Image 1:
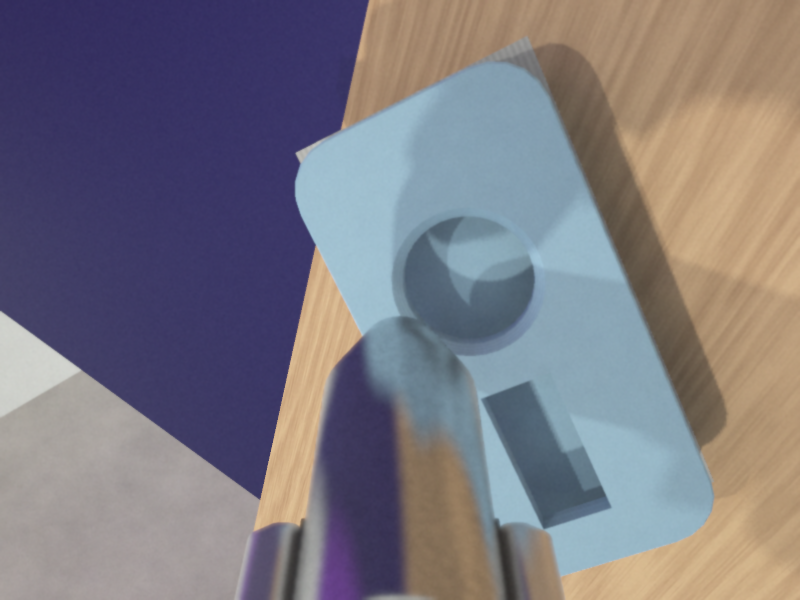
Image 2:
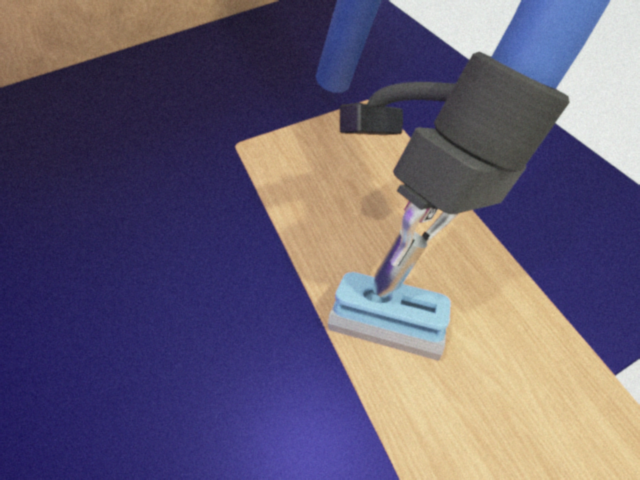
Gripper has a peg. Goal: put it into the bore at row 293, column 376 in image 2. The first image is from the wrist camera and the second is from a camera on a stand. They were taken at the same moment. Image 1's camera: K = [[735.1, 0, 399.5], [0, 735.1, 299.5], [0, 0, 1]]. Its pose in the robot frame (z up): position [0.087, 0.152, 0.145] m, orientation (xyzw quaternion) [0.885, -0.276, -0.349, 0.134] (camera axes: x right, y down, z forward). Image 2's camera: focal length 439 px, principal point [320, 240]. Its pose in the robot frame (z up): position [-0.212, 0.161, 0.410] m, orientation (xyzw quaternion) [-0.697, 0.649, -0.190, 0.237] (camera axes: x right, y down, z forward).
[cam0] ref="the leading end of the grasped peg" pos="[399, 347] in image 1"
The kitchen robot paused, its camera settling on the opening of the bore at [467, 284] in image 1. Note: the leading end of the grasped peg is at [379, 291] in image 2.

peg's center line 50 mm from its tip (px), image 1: [399, 567]
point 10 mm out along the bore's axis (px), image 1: [463, 298]
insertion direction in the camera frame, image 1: [0.15, -0.29, 0.95]
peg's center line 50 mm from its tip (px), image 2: [405, 250]
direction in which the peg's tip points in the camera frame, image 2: [-0.38, 0.78, 0.50]
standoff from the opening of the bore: 13 mm
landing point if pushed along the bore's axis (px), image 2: [377, 302]
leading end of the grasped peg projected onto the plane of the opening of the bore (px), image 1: [409, 326]
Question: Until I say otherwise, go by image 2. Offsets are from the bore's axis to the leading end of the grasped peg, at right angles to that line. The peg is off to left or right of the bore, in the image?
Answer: Right
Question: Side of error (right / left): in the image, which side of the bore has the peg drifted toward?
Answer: Right
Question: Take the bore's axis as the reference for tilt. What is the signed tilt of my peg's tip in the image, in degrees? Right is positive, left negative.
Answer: -17°
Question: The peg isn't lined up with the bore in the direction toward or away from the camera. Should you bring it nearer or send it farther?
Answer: Farther
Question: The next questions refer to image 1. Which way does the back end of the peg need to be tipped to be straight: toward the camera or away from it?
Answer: The back end needs to be tipped toward the camera.
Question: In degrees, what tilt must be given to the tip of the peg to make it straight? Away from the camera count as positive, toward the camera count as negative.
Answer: +12°
